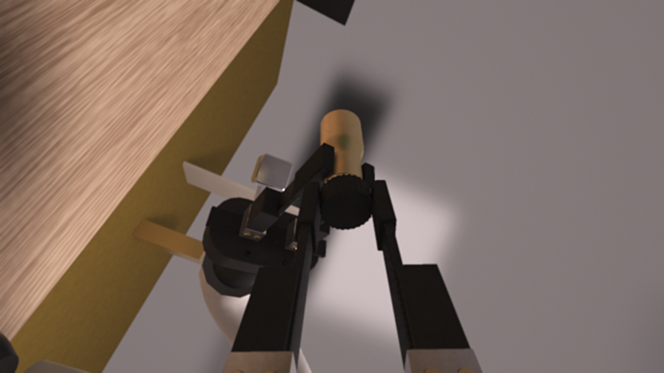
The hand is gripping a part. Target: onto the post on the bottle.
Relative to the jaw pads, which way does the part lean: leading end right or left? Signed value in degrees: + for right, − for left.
-5
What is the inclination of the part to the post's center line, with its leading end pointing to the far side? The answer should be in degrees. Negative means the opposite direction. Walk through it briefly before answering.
Leading end at (344, 194)
10 mm back along its center line: (346, 206)
If it were straight, that would be at (345, 208)
The difference has a component of 2.0 px to the near side
At about 1.09 px/mm, that's 2.0 / 1.09 = 1.8 mm
Its tail end leans asin(1.8 / 10) = 10° that way, so its leading end points to the far side
So: 10
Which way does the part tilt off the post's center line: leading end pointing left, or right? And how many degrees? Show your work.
Leading end at (344, 194)
10 mm back along its center line: (346, 206)
If it were straight, that would be at (345, 208)
The difference has a component of 1.2 px right
At about 1.84 px/mm, that's 1.2 / 1.84 = 0.7 mm
Its tail end leans asin(0.7 / 10) = 4° that way, so its leading end points left
So: Left, 4°
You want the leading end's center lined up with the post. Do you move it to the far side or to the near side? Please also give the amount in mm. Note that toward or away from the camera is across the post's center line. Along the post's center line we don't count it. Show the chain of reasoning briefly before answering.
Leading end at (344, 194), post at (344, 186)
Gap along the axis ≈ 9.0 mm
Pushed straight on, it lands at (343, 182)
Its miss has a component of 3.7 px to the near side
Scale that way ≈ 1.1 px/mm
Offset = 3.7 / 1.1 = 3.4 mm
So: Far side, 3.4 mm
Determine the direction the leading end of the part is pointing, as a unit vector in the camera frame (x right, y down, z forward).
[-0.09, -0.62, 0.78]
